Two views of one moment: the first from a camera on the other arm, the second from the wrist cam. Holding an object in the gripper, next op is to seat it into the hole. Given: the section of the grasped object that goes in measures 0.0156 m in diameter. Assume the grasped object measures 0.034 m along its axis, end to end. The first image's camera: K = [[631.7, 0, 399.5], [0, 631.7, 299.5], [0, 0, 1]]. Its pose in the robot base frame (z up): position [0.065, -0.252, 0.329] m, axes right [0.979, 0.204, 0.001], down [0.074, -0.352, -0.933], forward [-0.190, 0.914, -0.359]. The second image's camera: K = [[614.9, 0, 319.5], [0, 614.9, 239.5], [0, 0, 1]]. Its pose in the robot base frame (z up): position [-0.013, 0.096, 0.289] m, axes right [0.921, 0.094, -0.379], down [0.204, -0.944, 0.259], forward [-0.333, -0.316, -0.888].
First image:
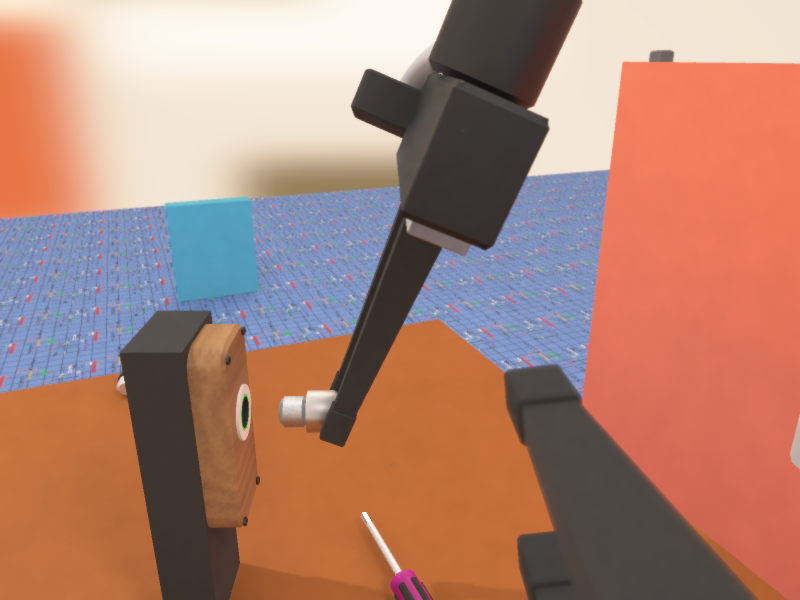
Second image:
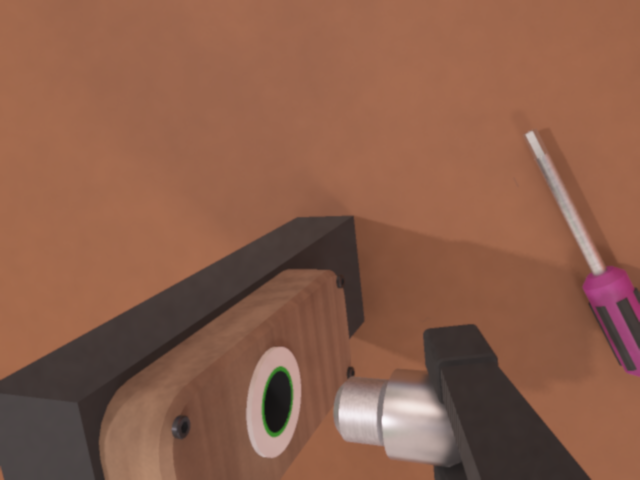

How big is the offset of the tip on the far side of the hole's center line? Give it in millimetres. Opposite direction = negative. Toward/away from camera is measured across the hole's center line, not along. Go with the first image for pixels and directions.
0.0

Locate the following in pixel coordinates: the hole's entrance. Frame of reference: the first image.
[245, 412]

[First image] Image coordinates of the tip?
[280, 411]

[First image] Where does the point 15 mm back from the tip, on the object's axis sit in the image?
[310, 411]

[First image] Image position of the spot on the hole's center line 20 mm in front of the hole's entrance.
[284, 411]

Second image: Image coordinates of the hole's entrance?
[278, 401]

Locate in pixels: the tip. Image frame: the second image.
[341, 407]

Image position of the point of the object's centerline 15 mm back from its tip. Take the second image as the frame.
[399, 413]

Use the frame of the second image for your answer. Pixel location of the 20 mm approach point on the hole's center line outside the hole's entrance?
[349, 408]

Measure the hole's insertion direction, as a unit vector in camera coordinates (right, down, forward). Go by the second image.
[-0.92, 0.01, 0.40]

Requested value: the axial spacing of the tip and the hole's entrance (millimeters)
17.8 mm

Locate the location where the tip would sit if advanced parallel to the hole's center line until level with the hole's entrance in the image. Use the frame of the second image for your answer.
[278, 401]

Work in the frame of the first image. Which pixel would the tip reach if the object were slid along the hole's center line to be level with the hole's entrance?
[245, 412]
